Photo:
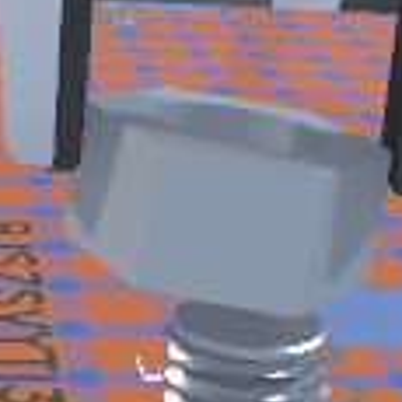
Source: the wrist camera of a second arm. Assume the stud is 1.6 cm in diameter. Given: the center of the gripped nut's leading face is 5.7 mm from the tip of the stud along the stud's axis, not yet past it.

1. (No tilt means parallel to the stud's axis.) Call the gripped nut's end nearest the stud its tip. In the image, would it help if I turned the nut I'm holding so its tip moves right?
Yes
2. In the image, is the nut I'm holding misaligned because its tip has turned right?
No
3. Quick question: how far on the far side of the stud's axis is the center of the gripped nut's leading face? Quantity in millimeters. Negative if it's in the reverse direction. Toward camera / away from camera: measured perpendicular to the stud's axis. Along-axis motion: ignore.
-0.3
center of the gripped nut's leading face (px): (214, 261)
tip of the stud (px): (247, 320)
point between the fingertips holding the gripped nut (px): (233, 166)
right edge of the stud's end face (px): (321, 328)
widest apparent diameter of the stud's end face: 148 px
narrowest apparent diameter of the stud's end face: 50 px
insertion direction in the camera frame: [-0.09, 0.95, 0.29]
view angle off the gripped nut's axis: 73°
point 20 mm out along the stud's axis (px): (270, 120)
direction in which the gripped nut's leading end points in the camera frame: [-0.17, 0.94, 0.29]
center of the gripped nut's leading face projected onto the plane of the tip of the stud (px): (208, 317)
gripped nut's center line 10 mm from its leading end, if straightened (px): (225, 161)
